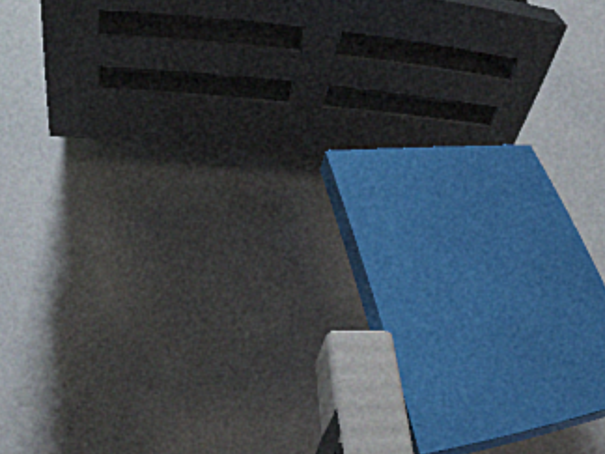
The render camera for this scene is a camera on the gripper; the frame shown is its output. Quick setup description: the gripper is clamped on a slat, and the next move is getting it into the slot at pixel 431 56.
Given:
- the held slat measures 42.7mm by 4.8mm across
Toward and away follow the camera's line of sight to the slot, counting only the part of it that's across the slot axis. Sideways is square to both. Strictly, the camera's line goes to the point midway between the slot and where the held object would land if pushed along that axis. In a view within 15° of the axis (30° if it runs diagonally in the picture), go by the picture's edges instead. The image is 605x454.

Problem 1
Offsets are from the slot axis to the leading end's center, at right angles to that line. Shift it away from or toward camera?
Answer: Away
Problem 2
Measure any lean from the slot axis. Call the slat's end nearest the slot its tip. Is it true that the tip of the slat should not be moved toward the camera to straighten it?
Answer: Yes
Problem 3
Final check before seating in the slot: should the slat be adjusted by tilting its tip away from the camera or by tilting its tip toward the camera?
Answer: It should be adjusted by tilting its tip 10° away from the camera.
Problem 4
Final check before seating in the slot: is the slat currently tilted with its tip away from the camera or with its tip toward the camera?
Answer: It is tilted with its tip 10° toward the camera.
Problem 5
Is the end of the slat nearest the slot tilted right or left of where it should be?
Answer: left
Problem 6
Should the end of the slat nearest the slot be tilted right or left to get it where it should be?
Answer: right
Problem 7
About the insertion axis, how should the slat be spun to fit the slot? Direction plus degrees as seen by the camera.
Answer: CW 2°
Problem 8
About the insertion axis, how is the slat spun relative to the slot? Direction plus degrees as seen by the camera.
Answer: CCW 2°
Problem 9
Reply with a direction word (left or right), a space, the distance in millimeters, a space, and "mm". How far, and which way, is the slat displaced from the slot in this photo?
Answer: left 8 mm
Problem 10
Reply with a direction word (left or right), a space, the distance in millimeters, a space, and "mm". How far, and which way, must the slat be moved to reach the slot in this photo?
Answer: right 8 mm
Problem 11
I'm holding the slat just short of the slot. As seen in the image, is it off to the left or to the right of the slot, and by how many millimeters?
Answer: To the left, 8 mm
